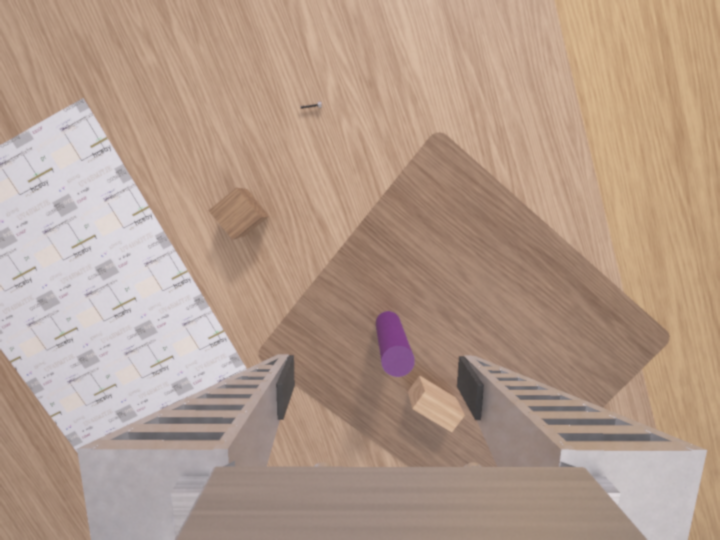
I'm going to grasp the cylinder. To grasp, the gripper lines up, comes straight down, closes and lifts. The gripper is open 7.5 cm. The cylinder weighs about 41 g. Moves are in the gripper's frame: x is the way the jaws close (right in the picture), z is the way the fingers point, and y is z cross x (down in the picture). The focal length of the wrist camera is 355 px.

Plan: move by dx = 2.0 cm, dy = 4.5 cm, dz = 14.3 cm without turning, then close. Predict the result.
It's held firmly, and lifts cleanly.

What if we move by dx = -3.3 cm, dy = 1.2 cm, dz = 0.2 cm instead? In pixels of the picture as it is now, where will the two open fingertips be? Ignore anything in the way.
(225, 392) and (384, 392)

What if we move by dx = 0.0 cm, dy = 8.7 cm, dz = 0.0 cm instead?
(298, 530) and (446, 530)
